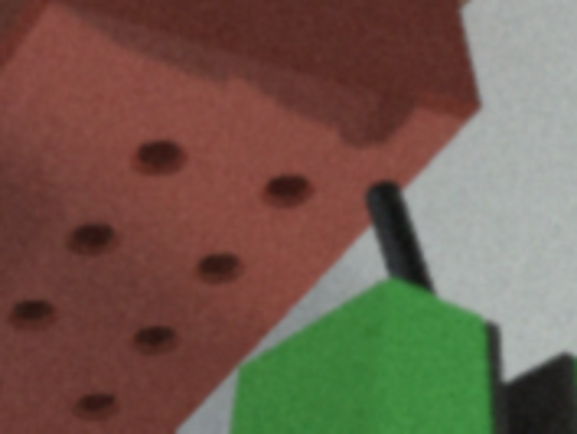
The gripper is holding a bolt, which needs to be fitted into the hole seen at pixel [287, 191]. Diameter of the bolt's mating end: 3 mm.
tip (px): (381, 192)
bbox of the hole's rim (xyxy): [266, 178, 308, 204]
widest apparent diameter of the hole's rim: 43 px
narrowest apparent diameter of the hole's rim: 25 px
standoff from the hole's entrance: 3.2 mm
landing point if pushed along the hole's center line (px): (376, 155)

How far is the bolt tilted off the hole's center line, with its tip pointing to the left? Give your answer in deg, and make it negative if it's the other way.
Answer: 8

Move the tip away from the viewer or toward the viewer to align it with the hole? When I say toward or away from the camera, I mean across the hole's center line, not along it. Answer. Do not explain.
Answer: away

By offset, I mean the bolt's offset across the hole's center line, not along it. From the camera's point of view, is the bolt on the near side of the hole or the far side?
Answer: The near side.
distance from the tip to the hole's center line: 7.6 mm
